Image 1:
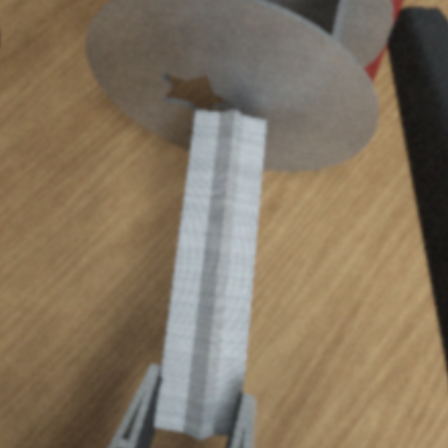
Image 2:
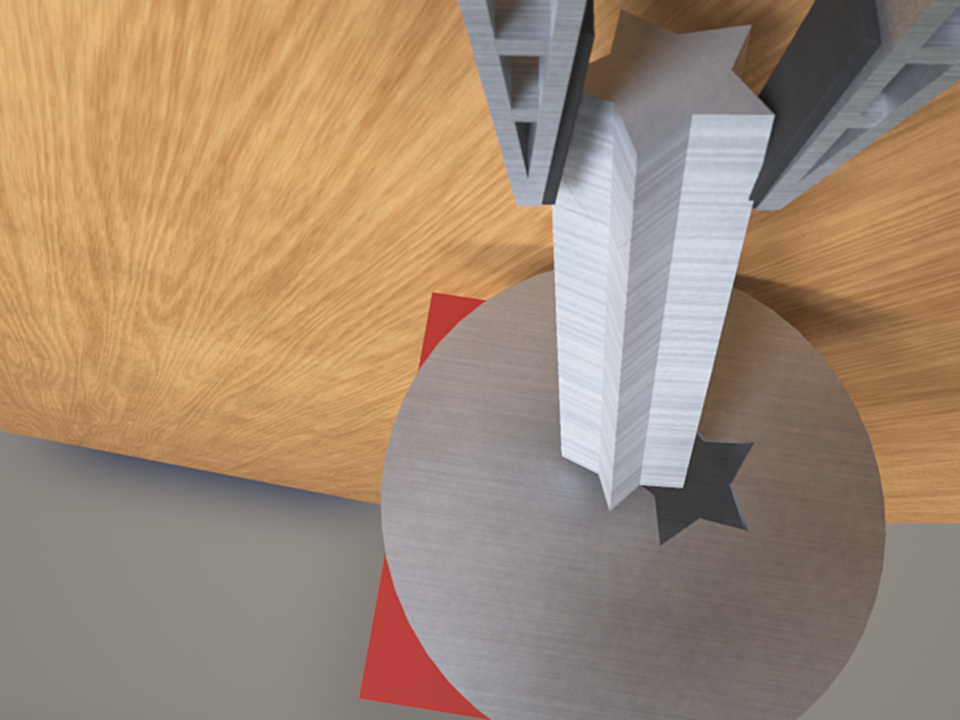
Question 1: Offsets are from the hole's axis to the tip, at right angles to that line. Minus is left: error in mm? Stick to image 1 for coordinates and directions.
19.4 mm
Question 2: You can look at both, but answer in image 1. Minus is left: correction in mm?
-19.4 mm
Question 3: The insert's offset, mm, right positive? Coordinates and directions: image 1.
19.4 mm
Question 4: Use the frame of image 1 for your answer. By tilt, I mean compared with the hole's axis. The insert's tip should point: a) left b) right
b
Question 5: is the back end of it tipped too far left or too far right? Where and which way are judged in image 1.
right
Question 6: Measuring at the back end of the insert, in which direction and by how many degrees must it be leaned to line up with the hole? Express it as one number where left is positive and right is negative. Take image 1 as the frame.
+12°
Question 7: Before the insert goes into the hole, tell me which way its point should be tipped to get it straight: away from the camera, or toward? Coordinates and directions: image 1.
Away
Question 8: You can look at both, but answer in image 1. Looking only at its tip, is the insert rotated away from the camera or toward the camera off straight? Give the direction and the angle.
Toward the camera, 15°
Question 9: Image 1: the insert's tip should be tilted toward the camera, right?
no
